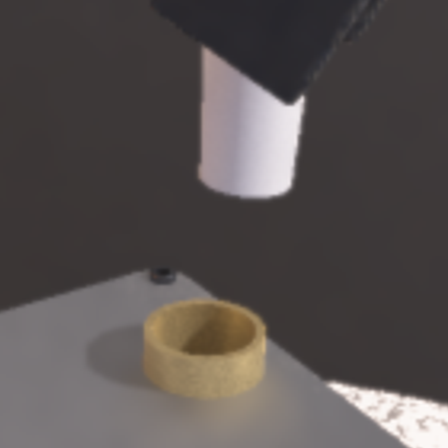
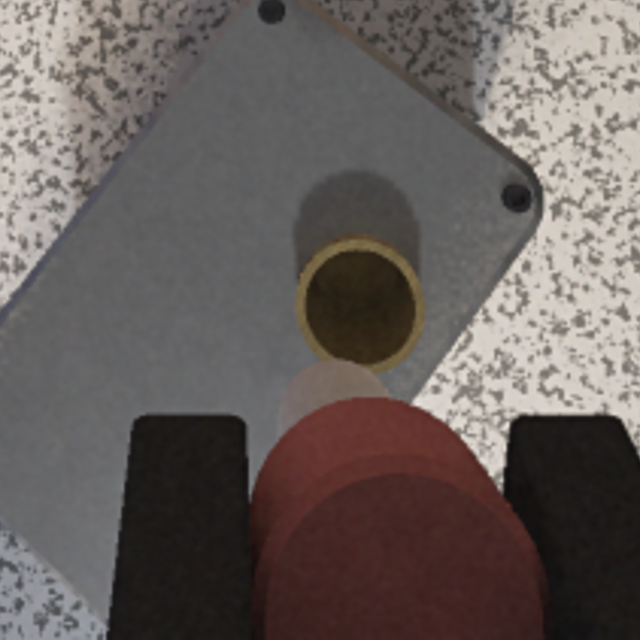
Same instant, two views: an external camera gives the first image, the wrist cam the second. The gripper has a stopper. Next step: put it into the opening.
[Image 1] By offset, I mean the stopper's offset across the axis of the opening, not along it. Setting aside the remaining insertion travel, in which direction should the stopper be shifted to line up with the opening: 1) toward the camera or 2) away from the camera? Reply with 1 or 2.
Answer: 2
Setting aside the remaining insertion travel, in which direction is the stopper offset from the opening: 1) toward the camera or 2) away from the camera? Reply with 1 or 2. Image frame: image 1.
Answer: 1
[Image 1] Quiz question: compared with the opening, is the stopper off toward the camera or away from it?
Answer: Toward it
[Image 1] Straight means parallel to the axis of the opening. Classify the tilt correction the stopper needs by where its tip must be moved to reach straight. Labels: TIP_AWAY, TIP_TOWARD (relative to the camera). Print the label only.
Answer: TIP_AWAY
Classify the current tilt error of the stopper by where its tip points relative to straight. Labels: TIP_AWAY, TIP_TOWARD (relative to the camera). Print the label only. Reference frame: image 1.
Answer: TIP_TOWARD
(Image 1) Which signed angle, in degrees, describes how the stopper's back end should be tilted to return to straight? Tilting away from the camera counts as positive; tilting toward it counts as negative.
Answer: -6.1°
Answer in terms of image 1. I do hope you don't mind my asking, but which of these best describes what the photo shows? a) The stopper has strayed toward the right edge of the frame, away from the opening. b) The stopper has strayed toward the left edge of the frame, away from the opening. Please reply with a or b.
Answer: a
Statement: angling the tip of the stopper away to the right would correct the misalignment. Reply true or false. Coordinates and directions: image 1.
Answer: true
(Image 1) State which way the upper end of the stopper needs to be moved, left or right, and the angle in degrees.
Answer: Left, 2.9 degrees
